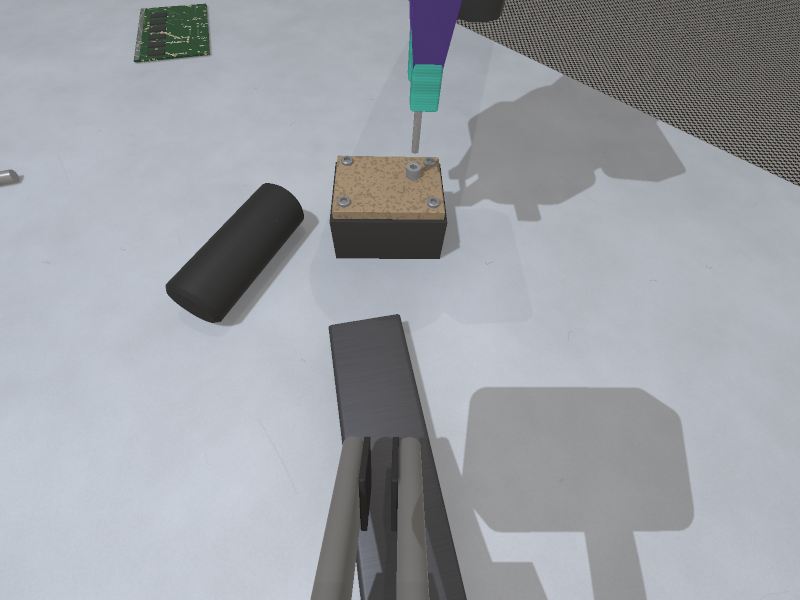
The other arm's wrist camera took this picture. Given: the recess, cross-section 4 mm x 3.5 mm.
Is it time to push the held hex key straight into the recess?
Yes. It's lined up and straight, so guide it straight in.
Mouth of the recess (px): (413, 166)
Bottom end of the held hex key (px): (414, 151)
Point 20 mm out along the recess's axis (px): (416, 129)
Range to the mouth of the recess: 19.4 cm
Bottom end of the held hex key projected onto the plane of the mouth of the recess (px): (413, 166)
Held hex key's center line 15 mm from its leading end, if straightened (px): (417, 122)
